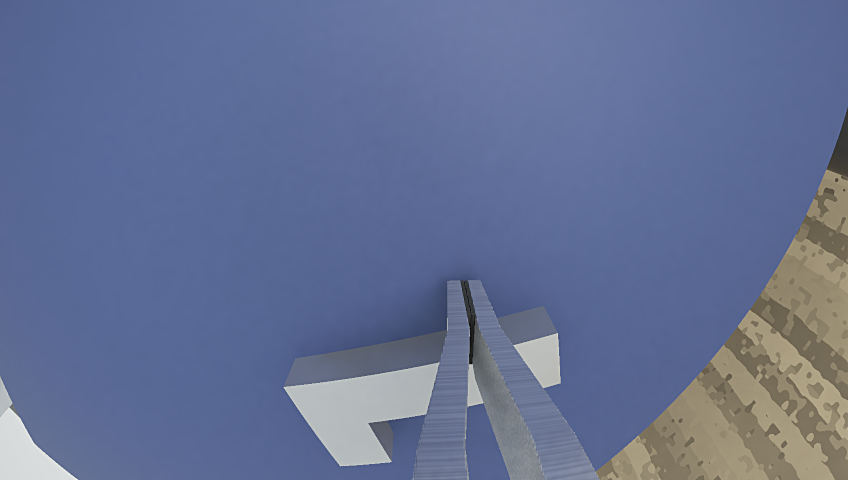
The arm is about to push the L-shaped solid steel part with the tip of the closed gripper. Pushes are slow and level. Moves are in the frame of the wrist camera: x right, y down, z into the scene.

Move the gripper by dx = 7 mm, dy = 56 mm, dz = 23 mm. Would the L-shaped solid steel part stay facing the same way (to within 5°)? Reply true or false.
false
